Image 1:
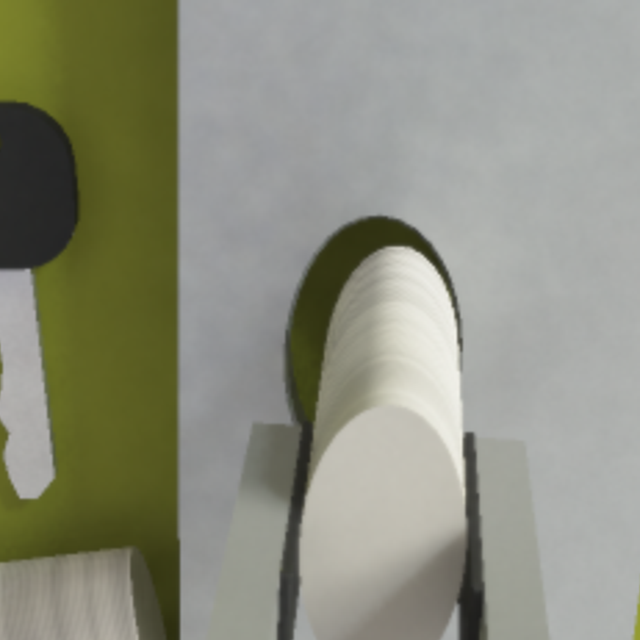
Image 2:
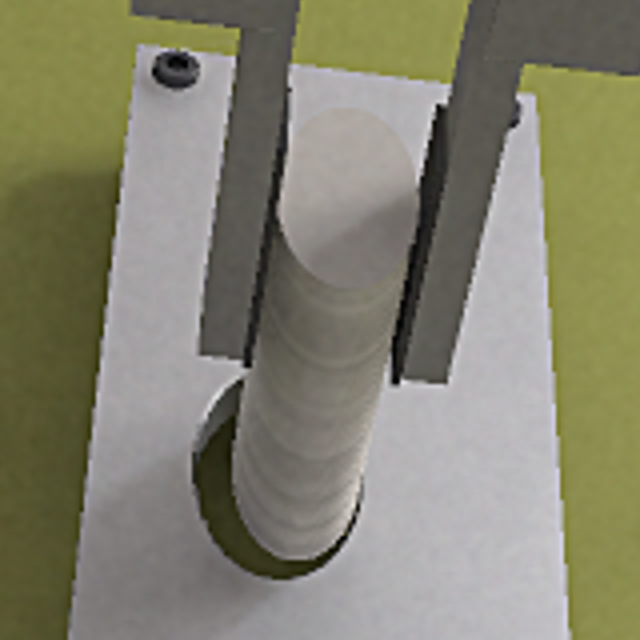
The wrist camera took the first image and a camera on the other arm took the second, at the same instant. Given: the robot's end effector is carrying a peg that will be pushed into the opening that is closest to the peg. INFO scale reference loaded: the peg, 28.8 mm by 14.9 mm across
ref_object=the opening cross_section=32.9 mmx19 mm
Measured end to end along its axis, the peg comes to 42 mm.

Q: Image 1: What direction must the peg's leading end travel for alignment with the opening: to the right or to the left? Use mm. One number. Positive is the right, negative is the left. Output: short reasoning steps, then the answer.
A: Leading end at (390, 368), opening at (372, 360)
Gap along the axis ≈ 1.2 mm
Pushed straight in, it lands at (390, 364)
Its miss has a component of 18.0 px to the right
Scale that way ≈ 8.93 px/mm
Offset = 18.0 / 8.93 = 2.0 mm
Final answer: -2.0

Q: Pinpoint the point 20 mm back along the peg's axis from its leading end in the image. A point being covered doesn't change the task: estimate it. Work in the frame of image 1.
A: (387, 446)

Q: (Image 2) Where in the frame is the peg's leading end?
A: (296, 465)

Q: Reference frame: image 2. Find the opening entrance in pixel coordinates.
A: (277, 467)

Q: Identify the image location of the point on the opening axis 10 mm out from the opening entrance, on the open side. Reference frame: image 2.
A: (290, 407)

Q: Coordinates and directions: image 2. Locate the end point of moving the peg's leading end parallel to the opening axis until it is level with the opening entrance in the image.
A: (295, 472)

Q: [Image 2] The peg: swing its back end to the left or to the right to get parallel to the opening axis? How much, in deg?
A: Right, 1 deg
